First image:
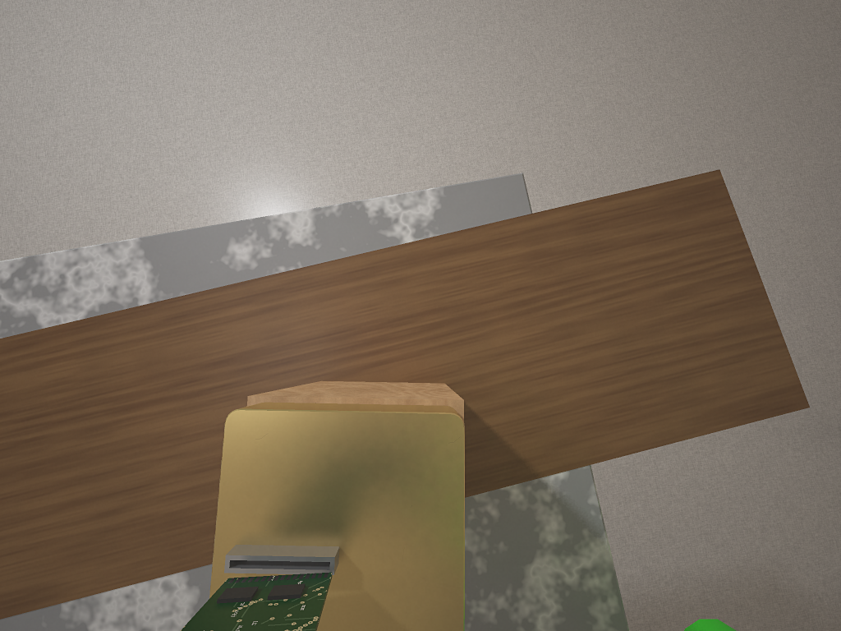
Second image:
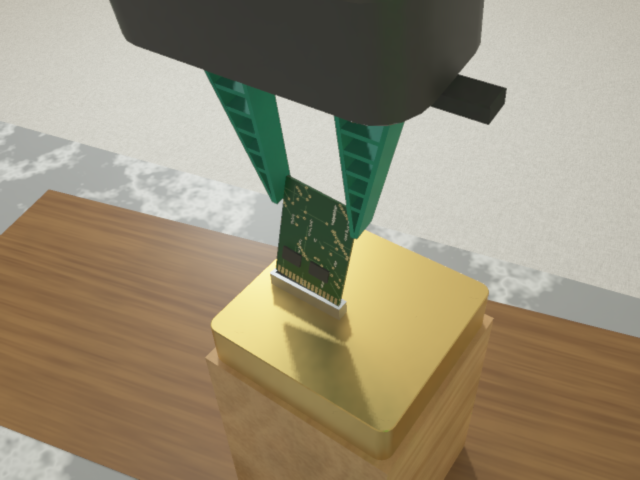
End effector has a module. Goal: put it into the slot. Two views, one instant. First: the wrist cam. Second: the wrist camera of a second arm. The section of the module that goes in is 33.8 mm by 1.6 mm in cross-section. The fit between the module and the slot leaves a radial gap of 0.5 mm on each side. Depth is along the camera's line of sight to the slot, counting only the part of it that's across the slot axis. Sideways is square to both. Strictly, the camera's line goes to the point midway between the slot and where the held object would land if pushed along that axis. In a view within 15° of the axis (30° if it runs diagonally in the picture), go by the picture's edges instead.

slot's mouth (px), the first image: [279, 565]
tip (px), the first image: [280, 577]
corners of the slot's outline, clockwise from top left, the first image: [229, 560], [330, 562], [329, 570], [229, 568]
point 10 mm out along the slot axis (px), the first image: [267, 583]
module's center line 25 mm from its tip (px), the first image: [255, 620]
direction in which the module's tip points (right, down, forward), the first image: [-0.11, 0.26, 0.96]
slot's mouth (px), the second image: [307, 286]
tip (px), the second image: [307, 287]
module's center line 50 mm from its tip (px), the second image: [321, 195]
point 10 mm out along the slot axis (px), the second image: [306, 271]
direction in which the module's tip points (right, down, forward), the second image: [-0.13, 0.75, 0.65]
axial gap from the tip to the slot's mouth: 3.1 mm
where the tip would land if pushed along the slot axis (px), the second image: [307, 291]
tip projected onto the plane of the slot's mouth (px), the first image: [284, 572]

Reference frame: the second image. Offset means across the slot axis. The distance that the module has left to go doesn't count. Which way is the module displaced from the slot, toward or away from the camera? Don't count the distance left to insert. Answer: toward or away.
toward

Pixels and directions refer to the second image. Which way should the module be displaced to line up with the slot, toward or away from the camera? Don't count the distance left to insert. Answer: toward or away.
away

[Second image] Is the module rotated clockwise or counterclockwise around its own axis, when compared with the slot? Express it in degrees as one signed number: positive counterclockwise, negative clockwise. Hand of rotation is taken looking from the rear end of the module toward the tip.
+1

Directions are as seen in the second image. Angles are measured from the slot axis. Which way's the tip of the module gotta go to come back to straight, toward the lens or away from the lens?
Away

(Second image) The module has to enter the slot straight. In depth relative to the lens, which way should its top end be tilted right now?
Toward the lens
